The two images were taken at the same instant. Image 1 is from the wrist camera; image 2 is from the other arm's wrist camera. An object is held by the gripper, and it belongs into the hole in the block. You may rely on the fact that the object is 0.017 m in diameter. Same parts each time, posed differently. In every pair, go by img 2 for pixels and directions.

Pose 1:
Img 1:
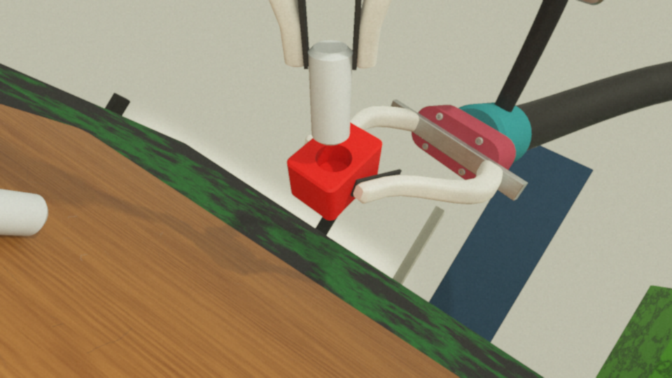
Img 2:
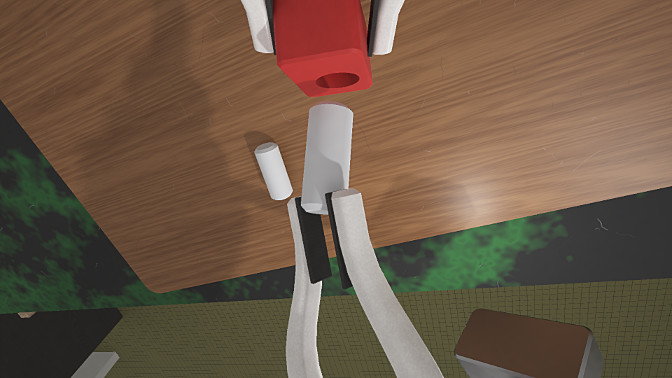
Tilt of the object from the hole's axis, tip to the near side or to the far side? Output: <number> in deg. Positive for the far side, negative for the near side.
+8
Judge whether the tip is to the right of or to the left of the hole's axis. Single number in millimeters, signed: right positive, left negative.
-3.2
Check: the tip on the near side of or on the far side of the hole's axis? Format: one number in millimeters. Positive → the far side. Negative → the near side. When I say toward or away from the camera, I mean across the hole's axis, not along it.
-0.7
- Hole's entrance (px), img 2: (337, 80)

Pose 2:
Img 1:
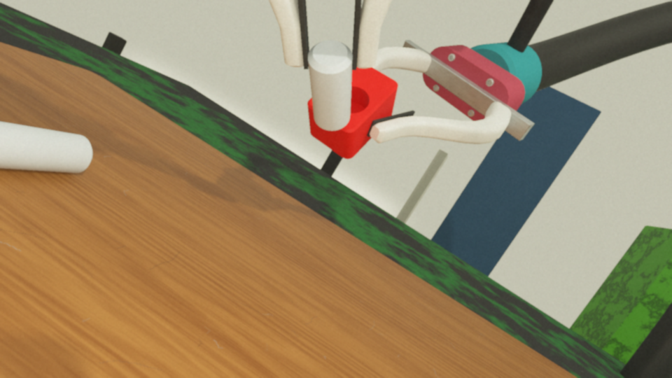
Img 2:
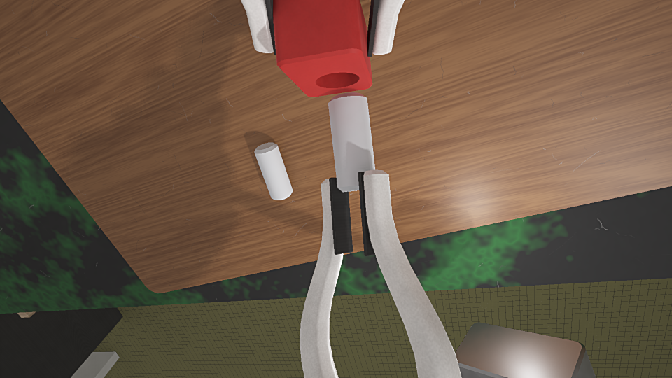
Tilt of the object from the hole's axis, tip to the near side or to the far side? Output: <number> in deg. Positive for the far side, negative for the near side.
-2
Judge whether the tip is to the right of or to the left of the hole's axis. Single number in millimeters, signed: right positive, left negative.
+3.4
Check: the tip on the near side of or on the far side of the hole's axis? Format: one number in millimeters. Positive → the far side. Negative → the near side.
+16.0
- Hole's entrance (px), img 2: (337, 80)

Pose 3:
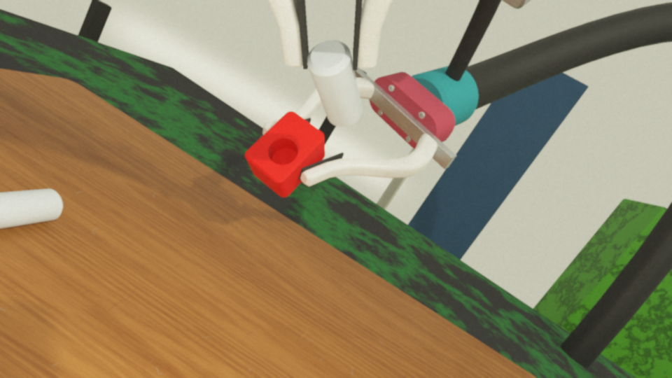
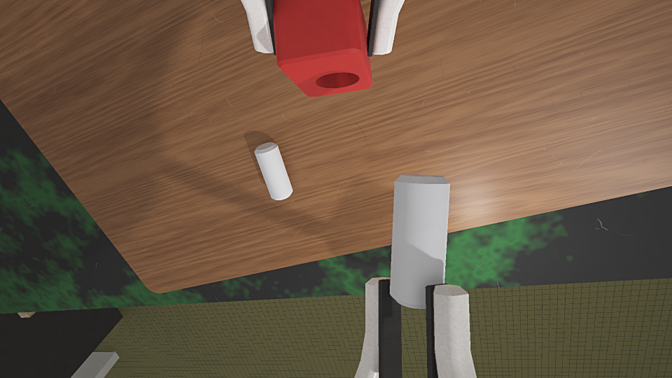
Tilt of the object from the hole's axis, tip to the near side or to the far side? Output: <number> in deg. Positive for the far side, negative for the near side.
-8
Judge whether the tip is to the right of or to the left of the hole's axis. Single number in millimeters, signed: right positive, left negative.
+26.1
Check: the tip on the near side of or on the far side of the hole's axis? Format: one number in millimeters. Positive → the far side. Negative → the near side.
-23.2
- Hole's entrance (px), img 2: (337, 80)

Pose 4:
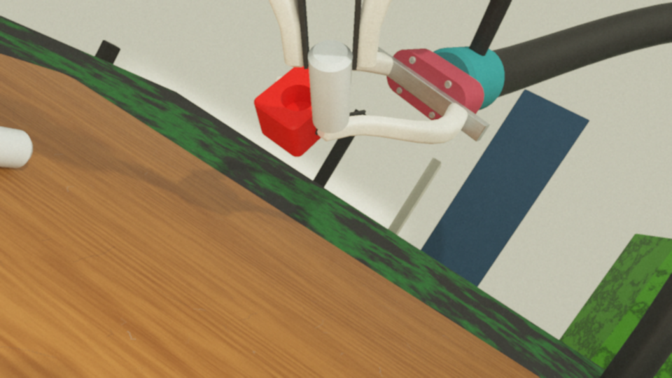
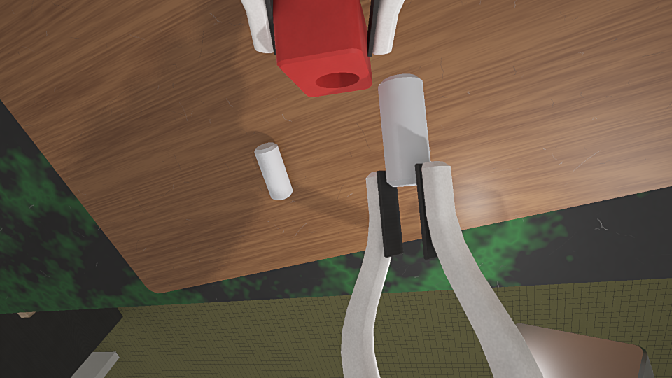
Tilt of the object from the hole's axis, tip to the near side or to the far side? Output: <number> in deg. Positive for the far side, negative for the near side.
0
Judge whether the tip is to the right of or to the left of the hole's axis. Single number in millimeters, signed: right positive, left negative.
+23.9
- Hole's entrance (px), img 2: (337, 80)

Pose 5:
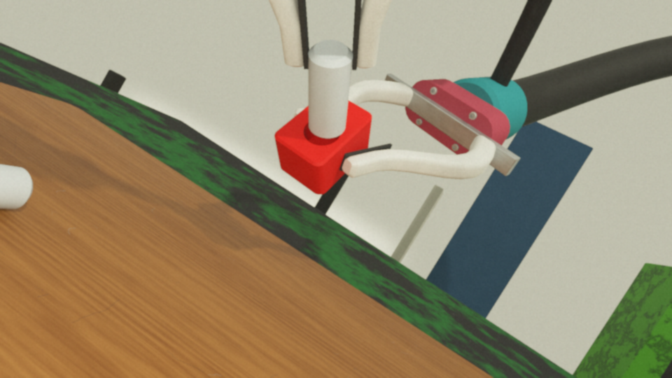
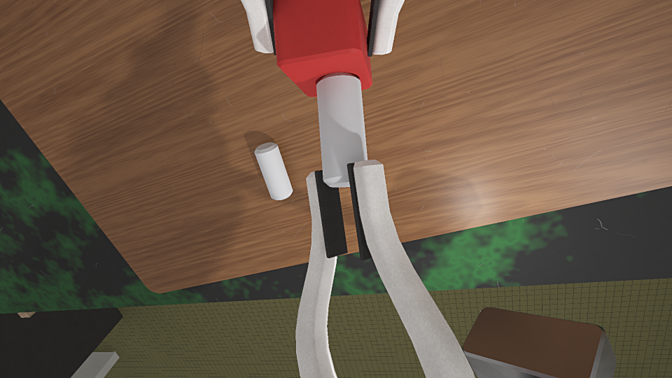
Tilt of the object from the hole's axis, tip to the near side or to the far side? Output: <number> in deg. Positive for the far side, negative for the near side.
+4
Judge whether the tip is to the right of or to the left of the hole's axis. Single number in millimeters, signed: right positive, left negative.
+0.3
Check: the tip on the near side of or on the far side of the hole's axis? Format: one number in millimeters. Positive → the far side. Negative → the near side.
-2.6
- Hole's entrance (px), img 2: (337, 80)

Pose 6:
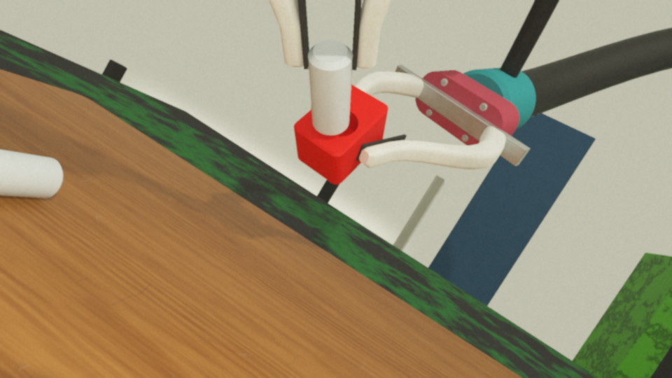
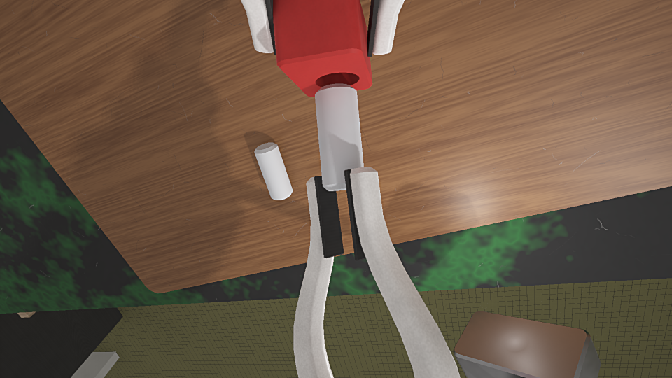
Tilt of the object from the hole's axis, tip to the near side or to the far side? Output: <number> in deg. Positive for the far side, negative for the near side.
0
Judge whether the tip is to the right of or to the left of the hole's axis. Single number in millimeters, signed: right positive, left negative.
-1.1
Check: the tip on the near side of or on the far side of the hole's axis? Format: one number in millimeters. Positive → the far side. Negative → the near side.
+4.9
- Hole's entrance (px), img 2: (337, 80)
